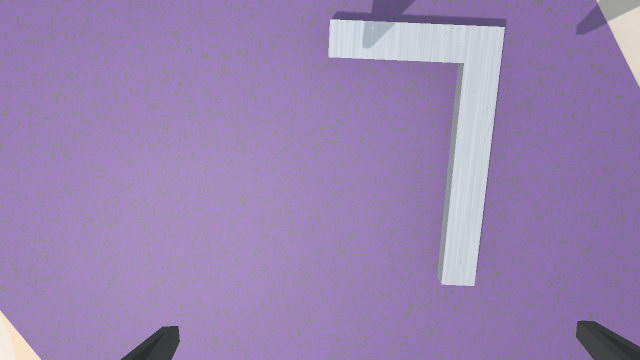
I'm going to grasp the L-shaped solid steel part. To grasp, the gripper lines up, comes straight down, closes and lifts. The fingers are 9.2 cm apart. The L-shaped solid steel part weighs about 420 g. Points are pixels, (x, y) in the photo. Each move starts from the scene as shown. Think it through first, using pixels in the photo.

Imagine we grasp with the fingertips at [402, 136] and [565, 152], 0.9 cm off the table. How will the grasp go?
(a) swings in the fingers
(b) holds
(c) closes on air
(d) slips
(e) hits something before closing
Way in: clear.
The fingers overlap it by 0.4 cm from their tips.
Width at the pads: 1.9 cm
Once gripped, the pads press on it about 5° from head-on.
Weight: about 420 g
Center of mass: [445, 122], 1.9 cm horizontally from the middle of where it's gripped
The pads can hold that.
Answer: b

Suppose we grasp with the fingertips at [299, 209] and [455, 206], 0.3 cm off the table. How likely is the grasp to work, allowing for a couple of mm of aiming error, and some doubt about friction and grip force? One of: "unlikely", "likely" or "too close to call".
Way in: a finger hits the L-shaped solid steel part at [466, 207].
Answer: unlikely
